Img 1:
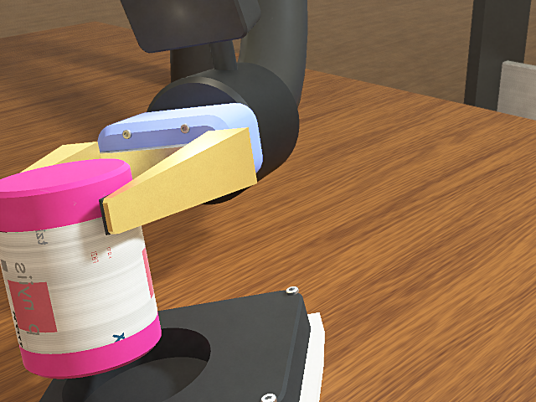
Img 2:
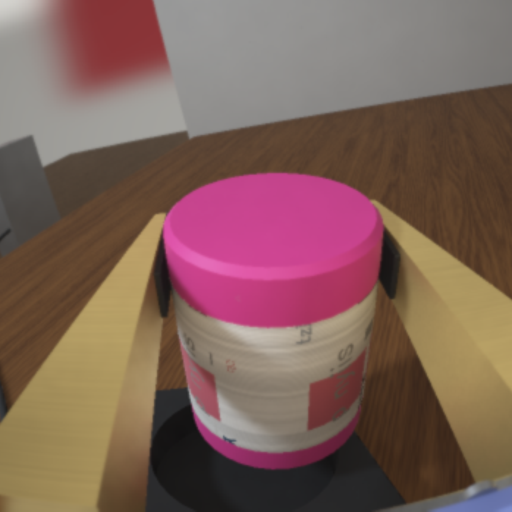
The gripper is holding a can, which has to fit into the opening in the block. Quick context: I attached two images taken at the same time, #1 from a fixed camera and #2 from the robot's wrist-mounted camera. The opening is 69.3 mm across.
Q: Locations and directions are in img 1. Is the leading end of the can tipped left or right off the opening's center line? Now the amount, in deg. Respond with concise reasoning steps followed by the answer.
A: Leading end at (94, 350)
50 mm back along its center line: (71, 242)
If it were straight, that would be at (56, 250)
The difference has a component of 16.9 px right
At about 2.42 px/mm, that's 16.9 / 2.42 = 7.0 mm
Its rear end leans asin(7.0 / 50) = 8° that way, so its leading end points left
So: 8 degrees left
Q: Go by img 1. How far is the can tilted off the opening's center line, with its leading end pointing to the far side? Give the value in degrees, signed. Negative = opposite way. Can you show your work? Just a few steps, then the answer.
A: If it were straight, the can would be seen about 64° from end-on
It's seen about 70° from end-on
Its rear end leans 70 - 64 = 6° to the far side, so its leading end points to the near side
So: -6
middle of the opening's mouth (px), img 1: (136, 369)
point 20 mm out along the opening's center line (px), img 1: (122, 331)
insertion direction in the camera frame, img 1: [0.25, 0.90, 0.35]
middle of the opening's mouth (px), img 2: (244, 448)
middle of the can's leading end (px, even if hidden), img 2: (277, 404)
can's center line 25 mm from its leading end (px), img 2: (276, 357)
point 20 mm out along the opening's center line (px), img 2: (243, 410)
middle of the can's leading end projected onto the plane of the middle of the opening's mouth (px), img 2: (276, 434)
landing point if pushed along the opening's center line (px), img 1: (105, 379)
